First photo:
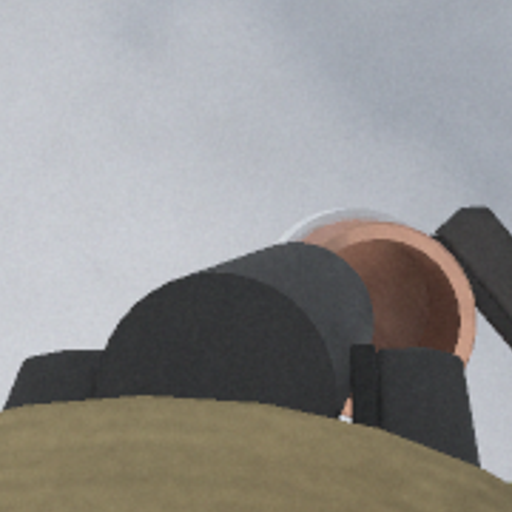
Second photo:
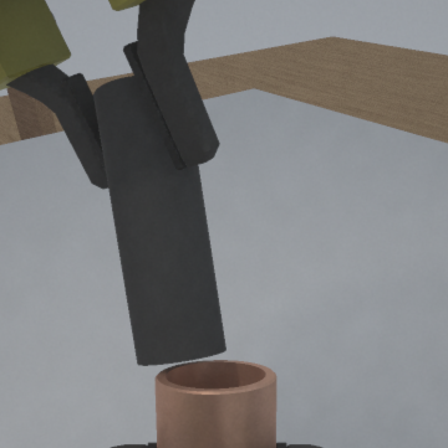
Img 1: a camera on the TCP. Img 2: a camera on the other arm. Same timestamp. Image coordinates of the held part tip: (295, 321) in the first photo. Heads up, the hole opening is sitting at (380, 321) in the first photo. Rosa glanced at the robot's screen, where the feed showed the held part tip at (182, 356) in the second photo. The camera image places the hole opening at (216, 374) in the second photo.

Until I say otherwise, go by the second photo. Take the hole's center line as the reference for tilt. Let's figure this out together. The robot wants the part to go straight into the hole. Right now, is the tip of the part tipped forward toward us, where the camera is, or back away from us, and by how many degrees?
Forward toward us, 7 degrees.
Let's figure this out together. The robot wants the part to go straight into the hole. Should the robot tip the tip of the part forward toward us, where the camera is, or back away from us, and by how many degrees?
Back away from us, 7 degrees.
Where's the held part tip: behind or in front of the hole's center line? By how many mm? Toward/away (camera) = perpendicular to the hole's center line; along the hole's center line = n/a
behind, 8.0 mm
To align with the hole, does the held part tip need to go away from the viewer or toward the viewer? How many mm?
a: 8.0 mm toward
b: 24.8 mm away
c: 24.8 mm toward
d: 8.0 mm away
a
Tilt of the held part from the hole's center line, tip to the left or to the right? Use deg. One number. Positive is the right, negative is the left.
8
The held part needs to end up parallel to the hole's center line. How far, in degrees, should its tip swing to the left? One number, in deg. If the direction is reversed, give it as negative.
8
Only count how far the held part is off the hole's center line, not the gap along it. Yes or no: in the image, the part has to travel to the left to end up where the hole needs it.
No
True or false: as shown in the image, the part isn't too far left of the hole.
False
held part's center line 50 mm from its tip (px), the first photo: (225, 386)
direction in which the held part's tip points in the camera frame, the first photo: [0.08, 0.10, 0.99]
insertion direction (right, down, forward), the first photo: [-0.10, 0.12, 0.99]
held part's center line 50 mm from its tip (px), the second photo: (144, 117)
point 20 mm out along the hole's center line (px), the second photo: (214, 274)
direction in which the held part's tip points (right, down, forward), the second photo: [0.14, 0.99, 0.07]
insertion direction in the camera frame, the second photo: [0.00, 0.98, 0.18]
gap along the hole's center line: 1.9 mm
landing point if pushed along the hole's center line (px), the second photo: (182, 365)
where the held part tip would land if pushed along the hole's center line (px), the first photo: (294, 320)
